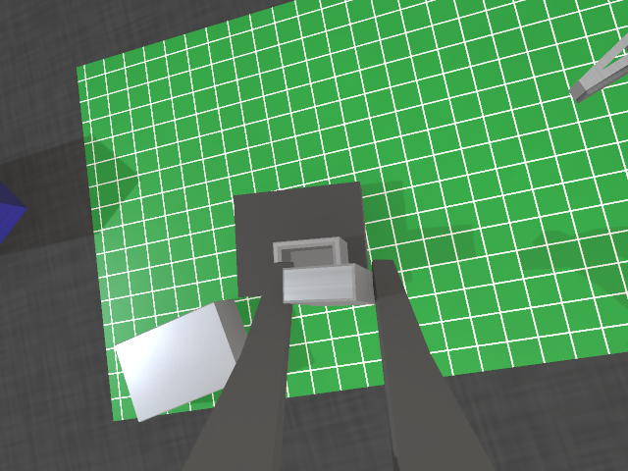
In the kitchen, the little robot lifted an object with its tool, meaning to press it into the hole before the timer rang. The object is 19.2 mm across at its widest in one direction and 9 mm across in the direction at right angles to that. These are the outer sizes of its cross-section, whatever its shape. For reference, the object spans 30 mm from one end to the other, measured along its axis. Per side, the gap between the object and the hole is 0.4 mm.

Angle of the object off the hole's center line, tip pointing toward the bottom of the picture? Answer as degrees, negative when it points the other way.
+6

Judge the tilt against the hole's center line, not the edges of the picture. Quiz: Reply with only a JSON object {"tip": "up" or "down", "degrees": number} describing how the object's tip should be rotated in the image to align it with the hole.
{"tip": "up", "degrees": 6}

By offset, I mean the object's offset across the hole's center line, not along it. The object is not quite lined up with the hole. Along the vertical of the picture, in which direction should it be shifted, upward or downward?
Upward

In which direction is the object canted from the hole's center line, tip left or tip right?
Right

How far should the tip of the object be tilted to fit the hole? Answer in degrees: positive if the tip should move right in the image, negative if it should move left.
-10°

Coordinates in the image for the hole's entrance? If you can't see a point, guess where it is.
(306, 260)

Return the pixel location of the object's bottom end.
(349, 291)

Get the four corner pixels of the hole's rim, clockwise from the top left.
(280, 249), (331, 244), (333, 271), (281, 274)

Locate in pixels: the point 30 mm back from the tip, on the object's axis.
(317, 283)

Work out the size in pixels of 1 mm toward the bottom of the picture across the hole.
2.6

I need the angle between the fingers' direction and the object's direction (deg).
55 deg

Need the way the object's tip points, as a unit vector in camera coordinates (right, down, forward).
[0.35, 0.19, 0.92]

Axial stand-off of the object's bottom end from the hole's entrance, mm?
Can't tell exactly when looking along the axis: about 8 to 24 mm. A side view would settle it.

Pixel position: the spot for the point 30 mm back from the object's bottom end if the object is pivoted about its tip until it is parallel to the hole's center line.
(338, 296)

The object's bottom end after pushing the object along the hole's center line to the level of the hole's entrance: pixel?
(354, 288)
